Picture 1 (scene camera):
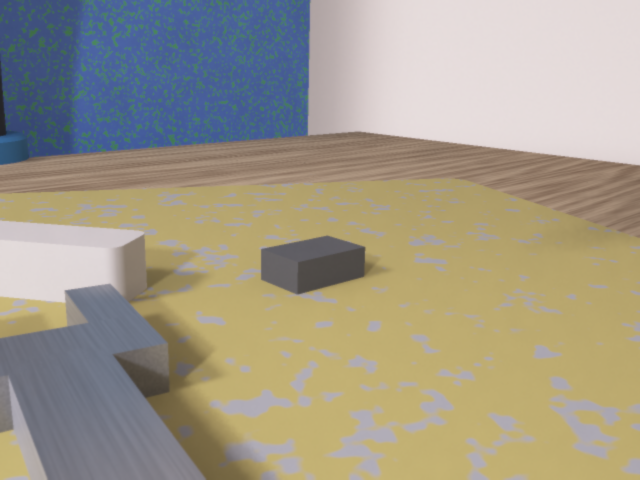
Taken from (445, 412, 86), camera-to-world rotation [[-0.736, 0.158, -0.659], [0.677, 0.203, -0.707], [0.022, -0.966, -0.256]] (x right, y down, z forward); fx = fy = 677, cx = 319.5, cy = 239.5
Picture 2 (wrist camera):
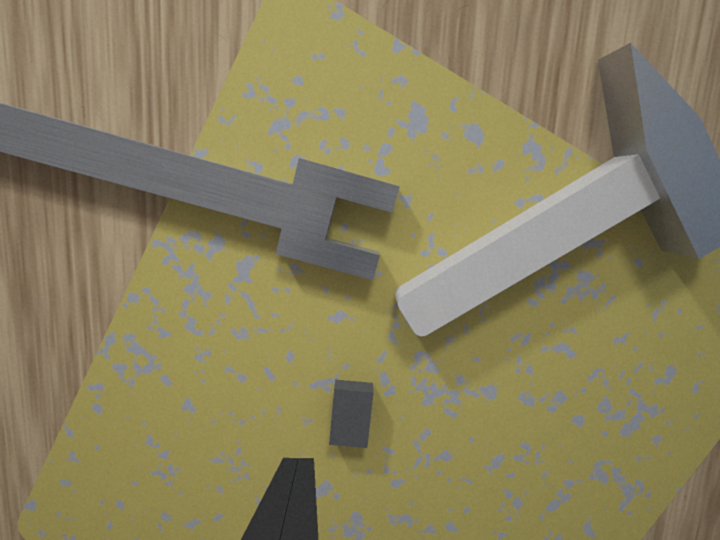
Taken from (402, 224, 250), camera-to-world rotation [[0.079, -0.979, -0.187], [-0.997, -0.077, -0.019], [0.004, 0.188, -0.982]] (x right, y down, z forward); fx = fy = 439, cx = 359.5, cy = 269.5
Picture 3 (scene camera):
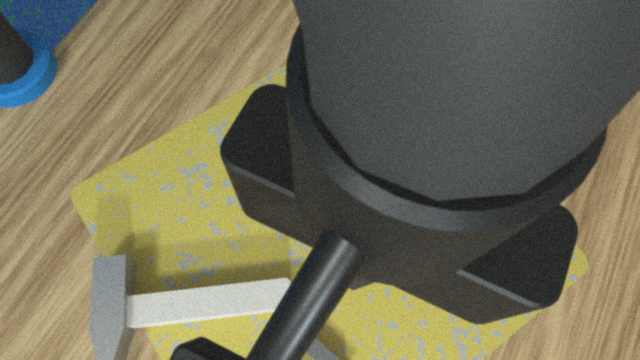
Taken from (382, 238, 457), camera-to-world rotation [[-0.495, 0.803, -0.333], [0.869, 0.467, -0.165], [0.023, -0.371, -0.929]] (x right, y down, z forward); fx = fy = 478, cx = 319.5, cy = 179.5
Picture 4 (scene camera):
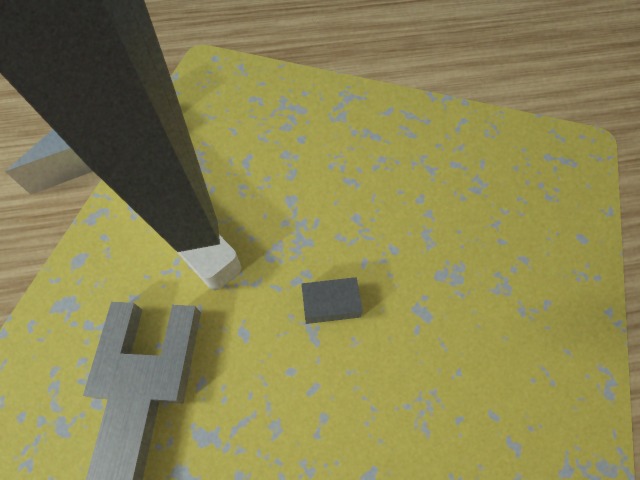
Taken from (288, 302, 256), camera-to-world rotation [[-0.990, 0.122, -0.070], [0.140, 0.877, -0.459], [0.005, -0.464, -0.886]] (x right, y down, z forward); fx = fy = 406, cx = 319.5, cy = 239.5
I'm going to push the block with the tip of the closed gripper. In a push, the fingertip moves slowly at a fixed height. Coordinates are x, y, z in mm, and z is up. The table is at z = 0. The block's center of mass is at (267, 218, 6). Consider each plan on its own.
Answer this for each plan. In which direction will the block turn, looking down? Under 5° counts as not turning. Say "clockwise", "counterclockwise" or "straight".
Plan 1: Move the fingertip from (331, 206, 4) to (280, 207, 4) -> clockwise
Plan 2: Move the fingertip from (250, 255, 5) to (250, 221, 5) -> counterclockwise
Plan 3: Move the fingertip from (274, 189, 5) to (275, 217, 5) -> counterclockwise
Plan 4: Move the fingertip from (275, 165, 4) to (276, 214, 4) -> counterclockwise
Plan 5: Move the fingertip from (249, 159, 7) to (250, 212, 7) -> clockwise
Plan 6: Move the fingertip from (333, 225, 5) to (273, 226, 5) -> counterclockwise
